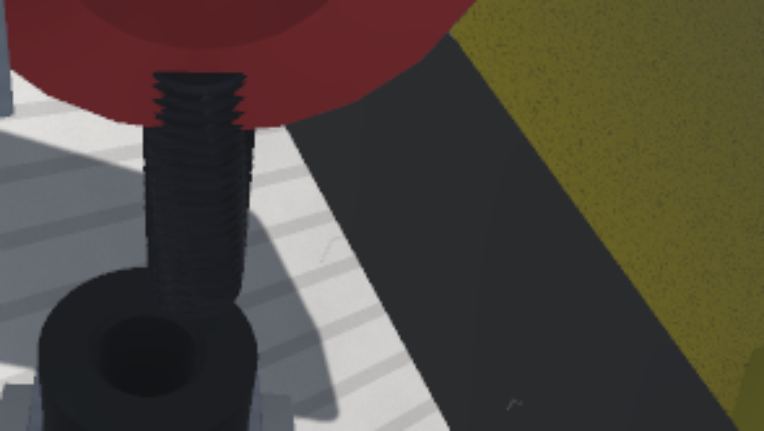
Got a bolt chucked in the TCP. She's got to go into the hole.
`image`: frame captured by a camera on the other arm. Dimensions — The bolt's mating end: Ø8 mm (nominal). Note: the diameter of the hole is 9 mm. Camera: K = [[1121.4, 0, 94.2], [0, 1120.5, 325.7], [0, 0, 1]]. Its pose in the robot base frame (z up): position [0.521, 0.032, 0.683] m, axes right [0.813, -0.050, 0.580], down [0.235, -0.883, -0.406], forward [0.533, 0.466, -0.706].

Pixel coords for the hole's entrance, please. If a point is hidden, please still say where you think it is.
(147, 350)

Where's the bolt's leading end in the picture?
(195, 282)

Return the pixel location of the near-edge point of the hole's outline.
(144, 391)

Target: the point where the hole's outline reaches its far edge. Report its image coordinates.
(150, 310)

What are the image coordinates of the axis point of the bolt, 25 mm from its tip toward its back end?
(200, 46)

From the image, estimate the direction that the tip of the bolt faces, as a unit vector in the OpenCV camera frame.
[0.06, 0.58, 0.81]

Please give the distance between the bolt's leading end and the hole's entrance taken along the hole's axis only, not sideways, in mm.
7 mm

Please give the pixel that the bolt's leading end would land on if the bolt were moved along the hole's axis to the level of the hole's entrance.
(190, 337)

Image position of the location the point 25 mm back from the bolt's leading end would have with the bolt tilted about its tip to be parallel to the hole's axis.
(215, 34)

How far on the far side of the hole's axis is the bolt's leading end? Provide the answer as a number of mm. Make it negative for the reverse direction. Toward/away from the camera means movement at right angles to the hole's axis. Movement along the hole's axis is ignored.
+2

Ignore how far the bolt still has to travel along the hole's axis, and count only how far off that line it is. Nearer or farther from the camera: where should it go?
nearer

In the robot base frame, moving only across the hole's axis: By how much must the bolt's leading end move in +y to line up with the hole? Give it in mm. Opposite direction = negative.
-1

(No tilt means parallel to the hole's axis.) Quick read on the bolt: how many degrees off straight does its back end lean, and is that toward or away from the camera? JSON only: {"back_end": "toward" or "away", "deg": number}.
{"back_end": "toward", "deg": 3}

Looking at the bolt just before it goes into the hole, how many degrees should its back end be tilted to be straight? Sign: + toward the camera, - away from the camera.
-3°

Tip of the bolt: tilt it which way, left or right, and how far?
2° to the left

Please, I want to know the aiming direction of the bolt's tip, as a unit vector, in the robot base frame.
[0.62, -0.13, -0.78]

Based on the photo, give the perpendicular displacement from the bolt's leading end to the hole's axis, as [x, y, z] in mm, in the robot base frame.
[-3.3, -1.2, -2.1]

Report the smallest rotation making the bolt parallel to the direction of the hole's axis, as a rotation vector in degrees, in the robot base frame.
[-2, 2, -2]
